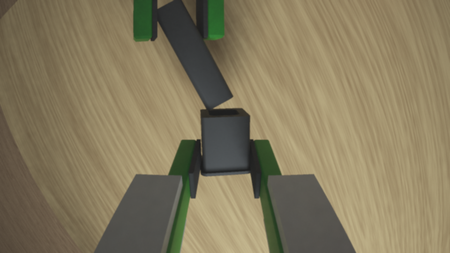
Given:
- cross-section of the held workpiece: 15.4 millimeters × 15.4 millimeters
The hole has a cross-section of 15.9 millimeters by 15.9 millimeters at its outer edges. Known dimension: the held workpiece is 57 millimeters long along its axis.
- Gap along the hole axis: 5.9 mm
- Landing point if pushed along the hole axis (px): (219, 112)
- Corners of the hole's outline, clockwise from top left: (208, 110), (235, 109), (240, 114), (209, 115)
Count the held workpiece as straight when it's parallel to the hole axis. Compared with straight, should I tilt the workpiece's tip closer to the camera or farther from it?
Closer to the camera.
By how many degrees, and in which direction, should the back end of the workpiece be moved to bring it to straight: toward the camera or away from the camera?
5°, away from the camera
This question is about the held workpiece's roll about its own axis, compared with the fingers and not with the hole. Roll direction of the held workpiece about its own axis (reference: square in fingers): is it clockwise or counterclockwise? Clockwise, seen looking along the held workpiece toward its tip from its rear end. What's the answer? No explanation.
Clockwise
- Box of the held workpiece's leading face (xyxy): [205, 93, 234, 111]
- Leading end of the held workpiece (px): (219, 101)
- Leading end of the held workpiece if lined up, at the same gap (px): (223, 101)
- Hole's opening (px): (223, 112)
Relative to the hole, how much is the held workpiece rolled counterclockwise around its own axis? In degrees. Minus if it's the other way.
2
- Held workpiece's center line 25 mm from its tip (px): (196, 60)
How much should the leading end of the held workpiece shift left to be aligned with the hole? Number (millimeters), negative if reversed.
-2.3
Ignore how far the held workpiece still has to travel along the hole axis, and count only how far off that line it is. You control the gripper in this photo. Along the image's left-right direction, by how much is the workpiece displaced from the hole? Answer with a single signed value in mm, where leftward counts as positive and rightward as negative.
+2.3 mm
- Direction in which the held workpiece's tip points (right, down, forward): [0.46, 0.84, 0.29]
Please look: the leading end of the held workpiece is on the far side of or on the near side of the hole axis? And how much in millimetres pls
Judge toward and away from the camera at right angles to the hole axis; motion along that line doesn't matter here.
Can't tell exactly from this view: probably between 4.0 mm to the near side and 8.0 mm to the far side. A closer look or another angle would help.
